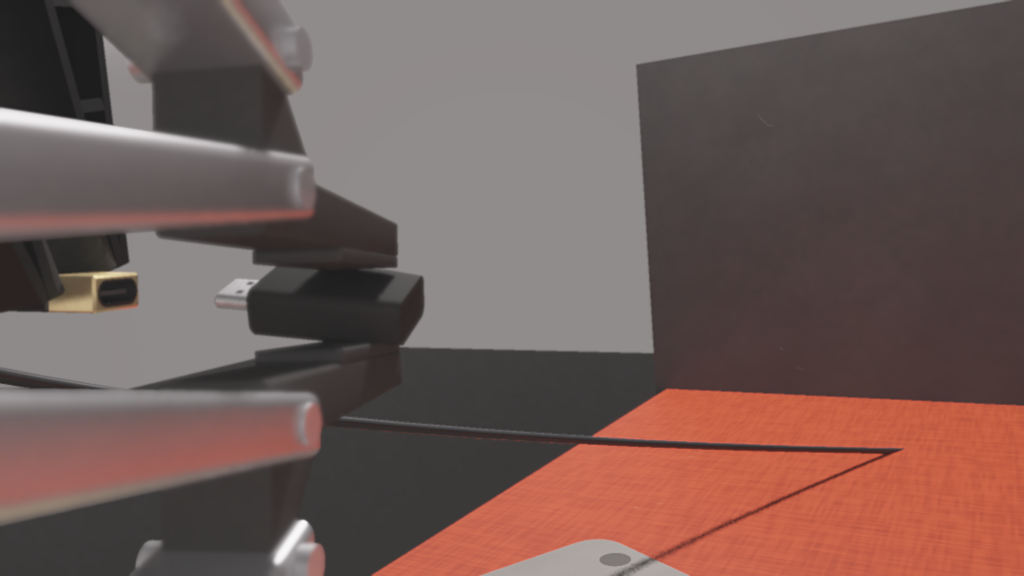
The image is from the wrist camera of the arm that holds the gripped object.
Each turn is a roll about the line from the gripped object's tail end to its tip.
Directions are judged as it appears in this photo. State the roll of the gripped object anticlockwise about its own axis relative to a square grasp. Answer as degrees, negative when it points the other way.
+23
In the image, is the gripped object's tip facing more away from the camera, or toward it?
Away
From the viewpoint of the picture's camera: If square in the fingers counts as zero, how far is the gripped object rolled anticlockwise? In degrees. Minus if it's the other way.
+23
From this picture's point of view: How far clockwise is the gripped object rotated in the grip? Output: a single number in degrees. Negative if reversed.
-23
